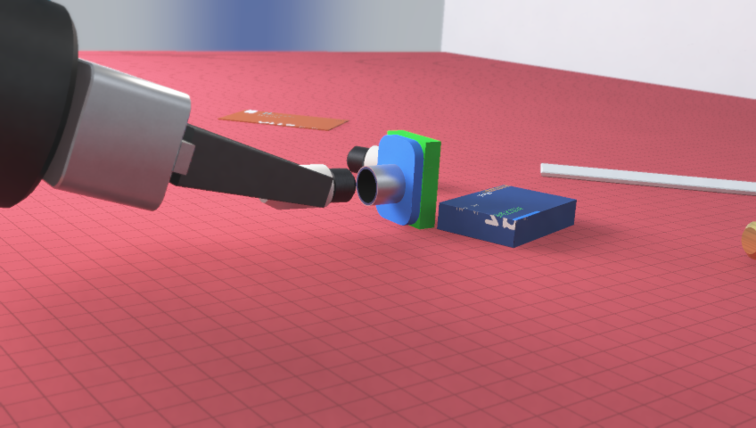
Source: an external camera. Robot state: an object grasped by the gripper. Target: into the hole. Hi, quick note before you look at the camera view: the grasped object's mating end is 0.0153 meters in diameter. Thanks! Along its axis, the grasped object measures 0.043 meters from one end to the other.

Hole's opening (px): (366, 185)
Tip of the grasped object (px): (349, 184)
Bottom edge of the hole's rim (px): (368, 203)
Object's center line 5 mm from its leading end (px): (340, 185)
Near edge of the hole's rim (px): (376, 185)
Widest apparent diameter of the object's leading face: 24 px
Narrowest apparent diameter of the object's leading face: 13 px
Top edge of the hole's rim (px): (365, 168)
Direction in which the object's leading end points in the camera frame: [0.83, -0.05, 0.56]
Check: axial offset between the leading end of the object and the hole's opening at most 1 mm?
No
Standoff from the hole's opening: 9.4 mm
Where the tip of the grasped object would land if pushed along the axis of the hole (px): (367, 183)
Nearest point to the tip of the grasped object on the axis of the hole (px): (349, 187)
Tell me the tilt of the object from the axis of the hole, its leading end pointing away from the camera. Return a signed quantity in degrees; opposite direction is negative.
0
